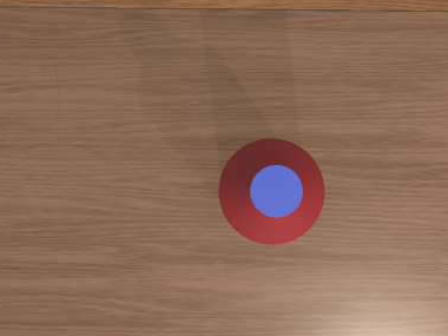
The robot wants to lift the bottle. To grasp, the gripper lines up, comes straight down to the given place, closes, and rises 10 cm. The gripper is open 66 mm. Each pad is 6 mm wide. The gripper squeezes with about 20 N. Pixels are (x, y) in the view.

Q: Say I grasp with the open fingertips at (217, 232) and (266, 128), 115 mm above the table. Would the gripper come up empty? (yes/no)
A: yes
